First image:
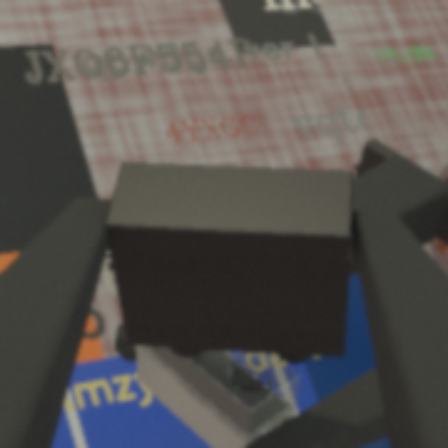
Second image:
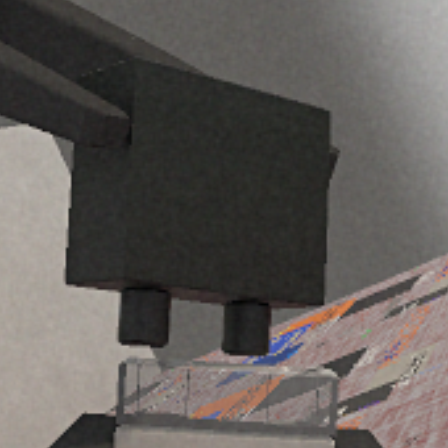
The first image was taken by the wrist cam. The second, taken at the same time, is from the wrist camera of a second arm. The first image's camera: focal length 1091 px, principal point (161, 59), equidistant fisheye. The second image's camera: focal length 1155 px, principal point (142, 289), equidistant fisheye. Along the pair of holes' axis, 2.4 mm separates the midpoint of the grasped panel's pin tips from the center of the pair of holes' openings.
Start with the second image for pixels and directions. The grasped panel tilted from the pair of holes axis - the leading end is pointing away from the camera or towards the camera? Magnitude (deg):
7° towards

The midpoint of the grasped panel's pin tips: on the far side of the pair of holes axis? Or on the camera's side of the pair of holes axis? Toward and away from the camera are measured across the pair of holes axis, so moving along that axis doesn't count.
camera's side

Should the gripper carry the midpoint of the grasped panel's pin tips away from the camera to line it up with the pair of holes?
yes

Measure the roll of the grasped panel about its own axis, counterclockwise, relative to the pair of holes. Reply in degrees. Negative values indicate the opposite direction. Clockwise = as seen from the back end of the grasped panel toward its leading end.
40

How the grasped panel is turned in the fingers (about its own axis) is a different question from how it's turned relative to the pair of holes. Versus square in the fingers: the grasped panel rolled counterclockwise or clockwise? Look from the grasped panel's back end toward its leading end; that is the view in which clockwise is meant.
clockwise
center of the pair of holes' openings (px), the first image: (215, 343)
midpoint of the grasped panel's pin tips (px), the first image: (241, 347)
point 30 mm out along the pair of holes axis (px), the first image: (219, 239)
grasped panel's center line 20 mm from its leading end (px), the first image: (237, 285)
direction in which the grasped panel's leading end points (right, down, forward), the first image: [0.09, 0.78, 0.61]
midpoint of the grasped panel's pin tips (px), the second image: (195, 350)
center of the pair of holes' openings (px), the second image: (229, 366)
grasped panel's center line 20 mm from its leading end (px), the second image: (202, 231)
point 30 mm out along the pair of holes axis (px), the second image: (239, 187)
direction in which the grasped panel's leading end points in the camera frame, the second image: [-0.06, 0.99, -0.10]
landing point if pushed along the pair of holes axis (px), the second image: (195, 364)
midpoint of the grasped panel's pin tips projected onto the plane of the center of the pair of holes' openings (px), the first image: (241, 354)

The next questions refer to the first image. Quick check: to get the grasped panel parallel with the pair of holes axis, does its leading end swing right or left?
left

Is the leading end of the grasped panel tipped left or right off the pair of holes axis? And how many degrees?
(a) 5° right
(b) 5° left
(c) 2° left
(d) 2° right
a
